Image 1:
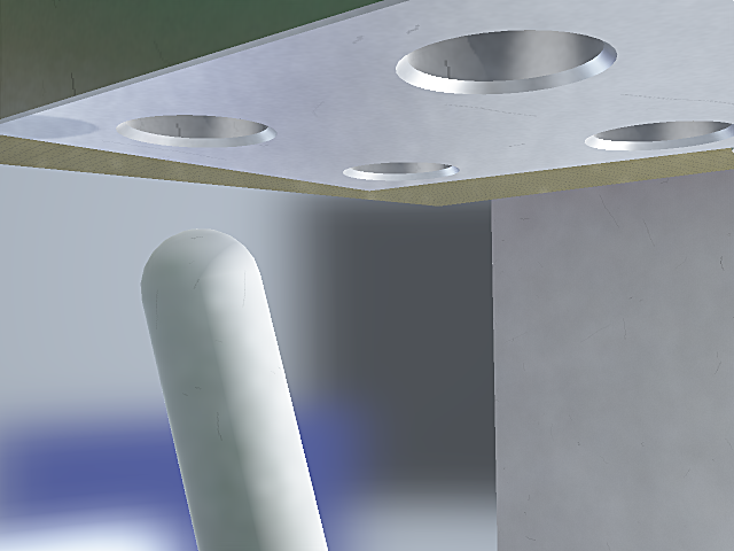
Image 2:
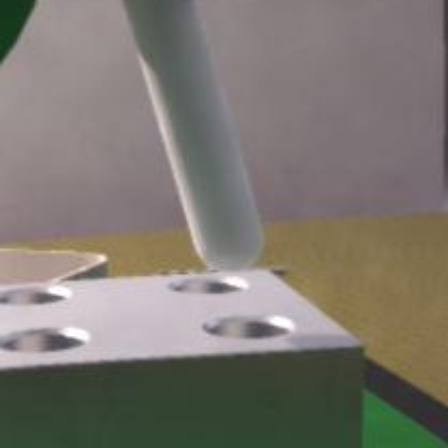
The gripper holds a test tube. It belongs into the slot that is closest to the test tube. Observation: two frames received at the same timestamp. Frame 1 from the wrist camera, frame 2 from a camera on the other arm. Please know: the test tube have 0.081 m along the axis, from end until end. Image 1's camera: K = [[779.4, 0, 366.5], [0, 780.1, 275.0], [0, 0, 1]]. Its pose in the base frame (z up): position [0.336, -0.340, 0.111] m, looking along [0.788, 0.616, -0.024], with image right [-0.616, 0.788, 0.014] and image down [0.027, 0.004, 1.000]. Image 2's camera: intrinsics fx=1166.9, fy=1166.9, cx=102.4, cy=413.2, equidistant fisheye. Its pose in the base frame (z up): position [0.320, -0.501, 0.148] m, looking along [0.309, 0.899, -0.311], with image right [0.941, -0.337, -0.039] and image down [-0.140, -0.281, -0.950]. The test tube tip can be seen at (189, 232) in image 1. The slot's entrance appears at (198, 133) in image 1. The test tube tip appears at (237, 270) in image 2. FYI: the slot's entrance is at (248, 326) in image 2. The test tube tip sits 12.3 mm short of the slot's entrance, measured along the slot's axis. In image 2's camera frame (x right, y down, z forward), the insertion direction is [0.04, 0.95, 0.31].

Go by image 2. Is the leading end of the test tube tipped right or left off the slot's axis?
right

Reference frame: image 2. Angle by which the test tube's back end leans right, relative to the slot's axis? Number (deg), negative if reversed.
-15

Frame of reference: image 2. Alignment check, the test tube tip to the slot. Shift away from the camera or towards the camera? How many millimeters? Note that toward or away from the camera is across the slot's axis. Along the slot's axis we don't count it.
away, 4.5 mm

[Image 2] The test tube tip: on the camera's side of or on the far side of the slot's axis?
camera's side

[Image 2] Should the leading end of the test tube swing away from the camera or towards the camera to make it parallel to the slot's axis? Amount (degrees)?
away, 1°

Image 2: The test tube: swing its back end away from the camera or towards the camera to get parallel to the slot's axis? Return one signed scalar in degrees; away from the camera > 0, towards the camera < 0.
-1
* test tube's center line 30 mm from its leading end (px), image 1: (251, 495)
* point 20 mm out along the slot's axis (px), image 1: (199, 299)
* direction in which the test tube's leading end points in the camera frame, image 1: [-0.25, -0.96, 0.11]
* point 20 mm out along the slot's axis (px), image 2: (247, 227)
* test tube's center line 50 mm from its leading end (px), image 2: (165, 21)
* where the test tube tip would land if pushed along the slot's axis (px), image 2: (238, 332)
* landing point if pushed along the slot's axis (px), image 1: (188, 124)
